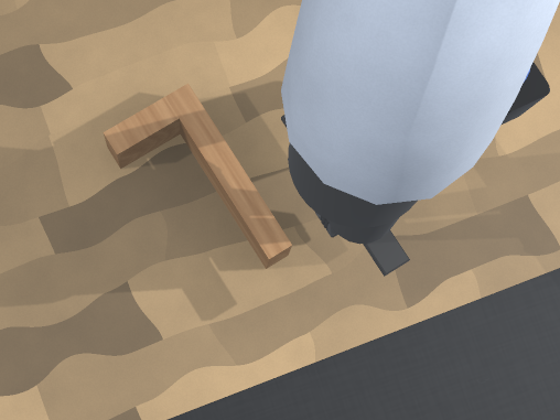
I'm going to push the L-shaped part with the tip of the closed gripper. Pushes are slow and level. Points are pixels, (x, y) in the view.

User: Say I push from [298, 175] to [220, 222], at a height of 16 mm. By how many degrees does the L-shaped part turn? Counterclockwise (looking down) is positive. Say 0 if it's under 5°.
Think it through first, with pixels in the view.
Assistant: In the view, it goes mostly left.
The center of mass is at [204, 164].
The push's line passes below the center of mass.
Pushing left, below the center of mass, turns it clockwise.
Answer: -24
